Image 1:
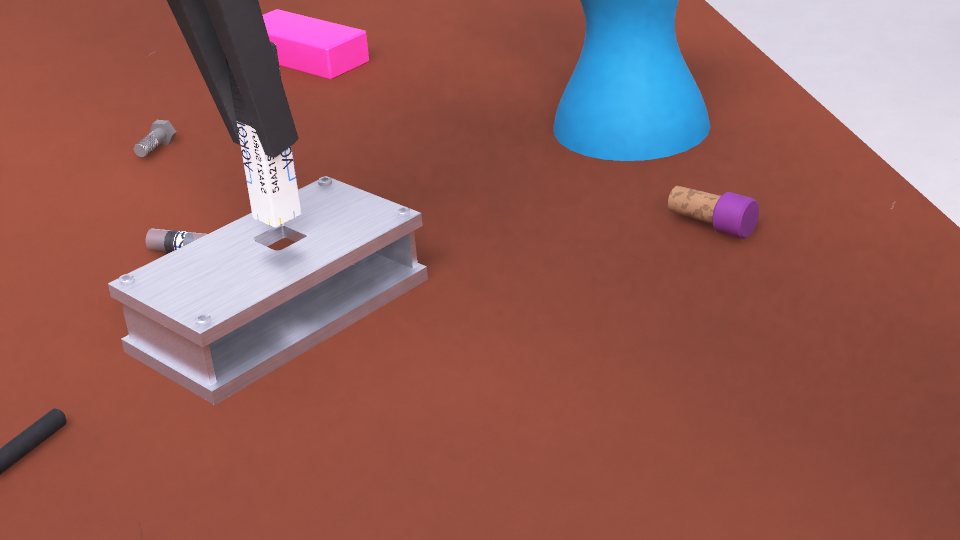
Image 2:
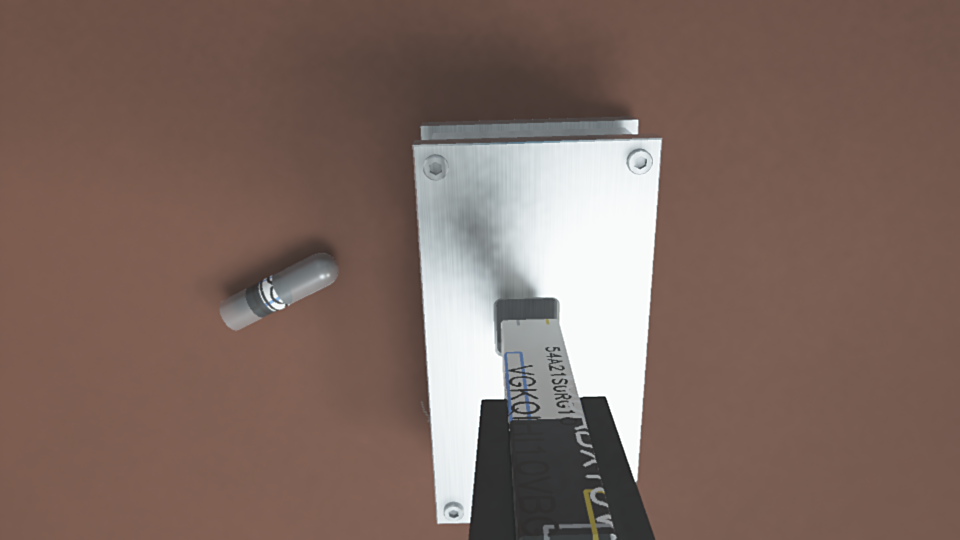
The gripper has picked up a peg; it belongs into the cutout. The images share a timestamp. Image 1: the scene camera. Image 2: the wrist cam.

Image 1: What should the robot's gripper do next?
It's lined up and straight, so push it straight in.
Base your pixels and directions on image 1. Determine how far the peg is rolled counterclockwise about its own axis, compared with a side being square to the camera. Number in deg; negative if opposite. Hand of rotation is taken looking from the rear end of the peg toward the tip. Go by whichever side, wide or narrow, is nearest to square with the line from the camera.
+35.7
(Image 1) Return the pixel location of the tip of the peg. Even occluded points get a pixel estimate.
[277, 217]
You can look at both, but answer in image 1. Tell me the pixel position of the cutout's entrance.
[280, 236]
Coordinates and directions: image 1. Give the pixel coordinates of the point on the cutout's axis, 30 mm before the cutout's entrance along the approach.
[270, 172]
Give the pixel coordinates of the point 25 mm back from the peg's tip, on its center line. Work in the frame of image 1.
[268, 163]
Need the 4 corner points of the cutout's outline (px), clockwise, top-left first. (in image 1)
[252, 239], [282, 223], [308, 234], [278, 250]
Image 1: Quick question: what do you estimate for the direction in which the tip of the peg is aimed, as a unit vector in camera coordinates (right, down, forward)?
[0.07, 0.86, 0.50]
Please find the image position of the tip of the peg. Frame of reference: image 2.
[530, 343]
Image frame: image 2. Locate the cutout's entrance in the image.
[526, 327]
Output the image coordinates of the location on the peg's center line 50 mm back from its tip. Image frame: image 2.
[549, 467]
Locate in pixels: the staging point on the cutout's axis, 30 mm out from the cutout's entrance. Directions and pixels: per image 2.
[536, 385]
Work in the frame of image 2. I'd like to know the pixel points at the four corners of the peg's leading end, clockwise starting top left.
[504, 322], [555, 320], [554, 365], [505, 366]
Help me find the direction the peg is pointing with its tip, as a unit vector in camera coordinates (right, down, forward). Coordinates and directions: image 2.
[-0.01, -0.37, 0.93]
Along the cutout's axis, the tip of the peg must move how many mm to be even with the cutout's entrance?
9.3 mm
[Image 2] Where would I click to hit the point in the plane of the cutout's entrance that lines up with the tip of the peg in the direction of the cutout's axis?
[527, 327]
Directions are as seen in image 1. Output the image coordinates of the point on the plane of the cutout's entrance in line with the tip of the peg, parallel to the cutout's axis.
[280, 237]
